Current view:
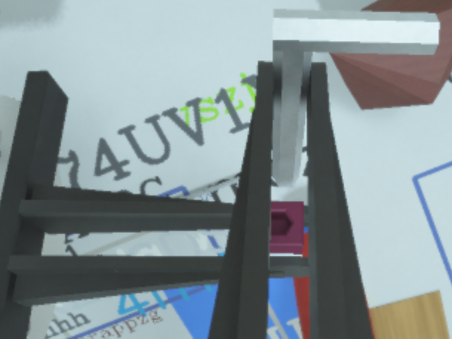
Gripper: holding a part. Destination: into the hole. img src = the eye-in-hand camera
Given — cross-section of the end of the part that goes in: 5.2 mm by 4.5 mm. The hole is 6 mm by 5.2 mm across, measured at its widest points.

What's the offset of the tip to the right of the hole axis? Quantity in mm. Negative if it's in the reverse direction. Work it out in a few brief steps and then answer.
Tip at [285, 177], hole at [278, 222]
Gap along the axis ≈ 19.8 mm
Pushed straight in, it lands at [283, 209]
Its miss has a component of 5.2 px to the right
Scale that way ≈ 4.58 px/mm
Offset = 5.2 / 4.58 = 1.1 mm
Answer: +1.1

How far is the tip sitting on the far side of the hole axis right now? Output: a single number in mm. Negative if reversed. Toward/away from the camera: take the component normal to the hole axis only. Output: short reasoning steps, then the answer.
Tip at [285, 177], hole at [278, 222]
Gap along the axis ≈ 19.8 mm
Pushed straight in, it lands at [283, 209]
Its miss has a component of 13.0 px further from the camera
Scale that way ≈ 4.4 px/mm
Offset = 13.0 / 4.4 = 3.0 mm
Answer: +3.0
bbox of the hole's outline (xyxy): [265, 210, 291, 234]
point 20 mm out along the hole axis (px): [279, 190]
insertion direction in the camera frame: [-0.04, 0.44, 0.90]
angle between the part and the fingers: 76°
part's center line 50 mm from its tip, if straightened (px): [293, 32]
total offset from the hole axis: 3.2 mm
